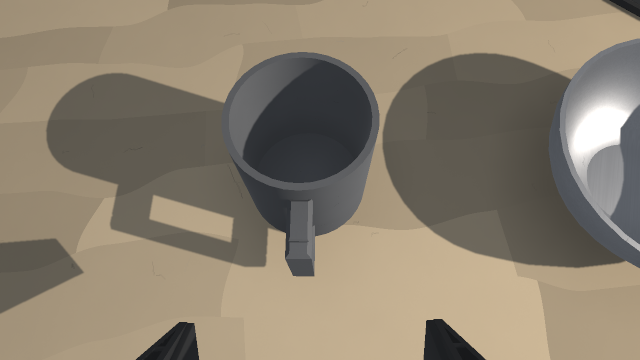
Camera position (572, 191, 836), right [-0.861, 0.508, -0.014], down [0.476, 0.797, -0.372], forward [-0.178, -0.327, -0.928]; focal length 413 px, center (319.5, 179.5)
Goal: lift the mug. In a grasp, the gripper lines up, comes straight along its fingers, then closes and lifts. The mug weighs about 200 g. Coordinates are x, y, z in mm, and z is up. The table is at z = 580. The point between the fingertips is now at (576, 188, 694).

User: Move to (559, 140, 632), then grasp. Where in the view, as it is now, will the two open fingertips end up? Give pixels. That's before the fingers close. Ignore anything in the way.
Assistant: (224, 238) and (367, 236)

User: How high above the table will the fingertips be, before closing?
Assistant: 52 mm

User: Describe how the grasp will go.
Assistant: It's held firmly, and lifts cleanly.
